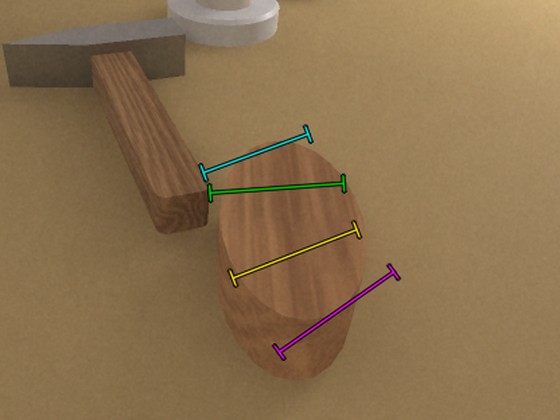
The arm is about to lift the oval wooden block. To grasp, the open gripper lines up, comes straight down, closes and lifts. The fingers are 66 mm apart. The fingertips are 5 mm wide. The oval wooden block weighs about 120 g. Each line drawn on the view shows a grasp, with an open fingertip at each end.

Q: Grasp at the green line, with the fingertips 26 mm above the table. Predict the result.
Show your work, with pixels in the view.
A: Open fingertips: [210, 192] and [343, 183]
Way in: clear.
The fingers overlap it by 9 mm from their tips.
Width at the pads: 52 mm
Once gripped, the pads press on it about 15° from head-on.
Weight: about 120 g
Center of mass: [287, 246], 32 mm horizontally from the middle of where it's gripped
The pads can hold that.
Answer: It's held firmly, and lifts cleanly.
